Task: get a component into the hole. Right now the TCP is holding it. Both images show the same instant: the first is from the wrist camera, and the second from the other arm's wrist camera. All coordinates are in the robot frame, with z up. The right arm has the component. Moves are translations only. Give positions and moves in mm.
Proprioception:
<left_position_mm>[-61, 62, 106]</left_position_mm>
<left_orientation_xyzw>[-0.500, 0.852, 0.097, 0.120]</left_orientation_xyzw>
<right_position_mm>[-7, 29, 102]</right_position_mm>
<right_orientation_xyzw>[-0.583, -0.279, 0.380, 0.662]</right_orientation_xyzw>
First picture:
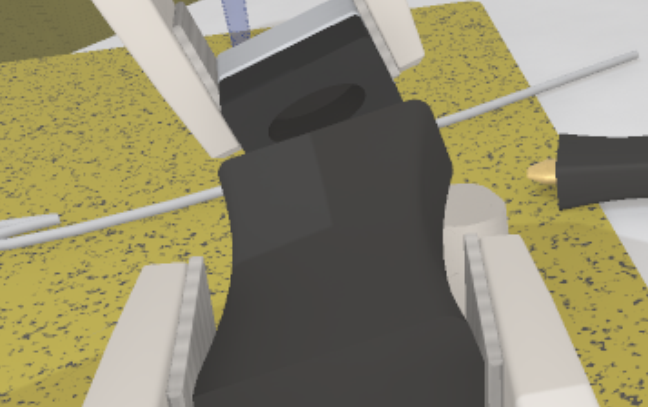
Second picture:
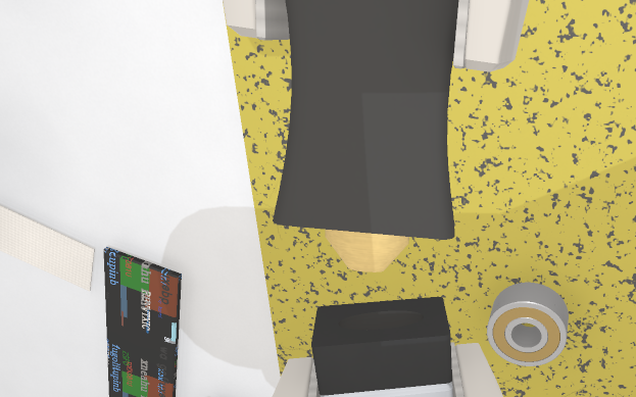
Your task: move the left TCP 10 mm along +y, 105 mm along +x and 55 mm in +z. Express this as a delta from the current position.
[105, 10, 55]
